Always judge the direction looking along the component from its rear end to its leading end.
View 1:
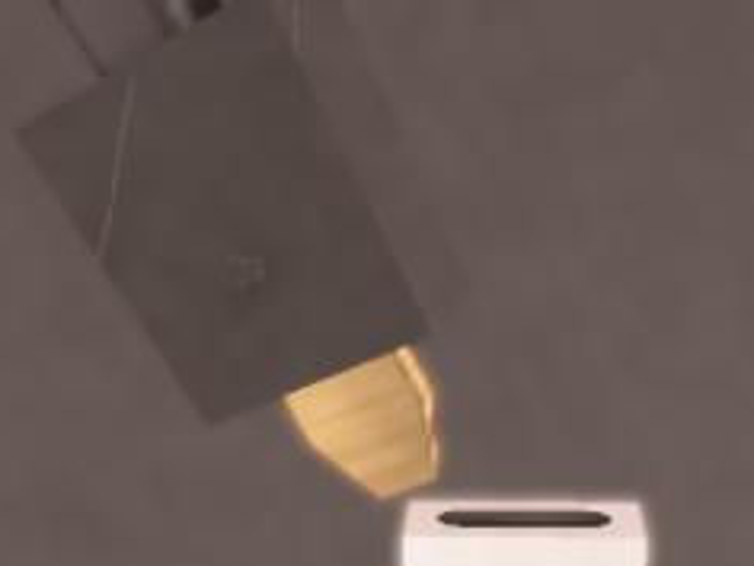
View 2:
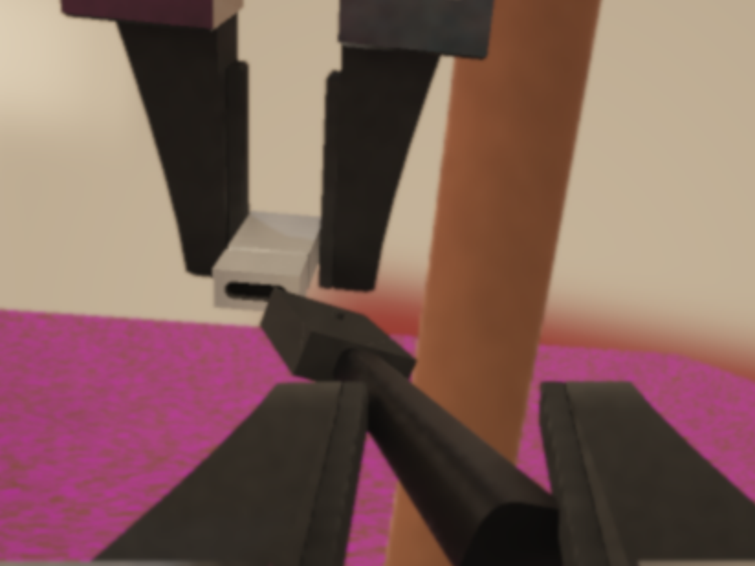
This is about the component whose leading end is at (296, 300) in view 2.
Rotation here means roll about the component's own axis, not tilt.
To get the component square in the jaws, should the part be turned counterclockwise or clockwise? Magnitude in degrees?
Counterclockwise, 28°
